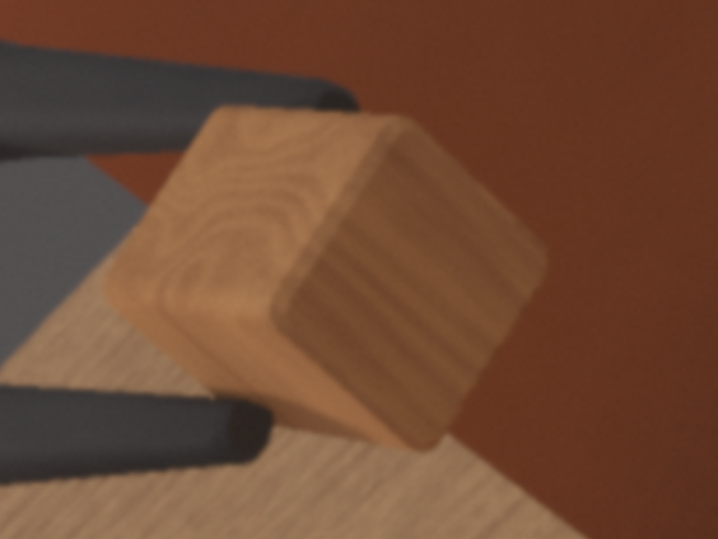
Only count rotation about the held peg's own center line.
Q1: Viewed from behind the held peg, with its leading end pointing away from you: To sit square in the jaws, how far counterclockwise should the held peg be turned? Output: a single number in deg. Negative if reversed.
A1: -18.0
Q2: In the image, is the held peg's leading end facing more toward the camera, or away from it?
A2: toward
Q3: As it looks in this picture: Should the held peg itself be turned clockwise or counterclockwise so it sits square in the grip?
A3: counterclockwise
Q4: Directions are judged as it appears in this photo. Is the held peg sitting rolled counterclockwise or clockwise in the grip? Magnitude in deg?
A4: clockwise, 18.0 deg
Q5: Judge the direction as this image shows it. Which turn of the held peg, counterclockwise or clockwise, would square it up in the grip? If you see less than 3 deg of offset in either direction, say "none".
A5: counterclockwise
